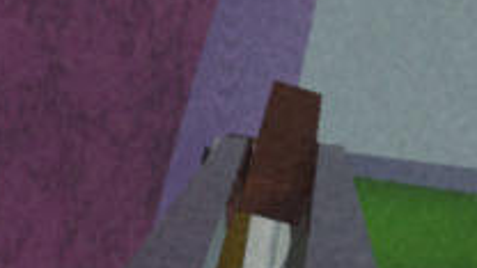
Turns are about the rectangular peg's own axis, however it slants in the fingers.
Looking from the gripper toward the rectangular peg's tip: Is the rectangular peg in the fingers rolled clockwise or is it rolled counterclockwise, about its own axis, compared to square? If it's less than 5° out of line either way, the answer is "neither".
clockwise
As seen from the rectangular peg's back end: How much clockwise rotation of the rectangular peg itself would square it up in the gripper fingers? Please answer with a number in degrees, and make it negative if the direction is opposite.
-13
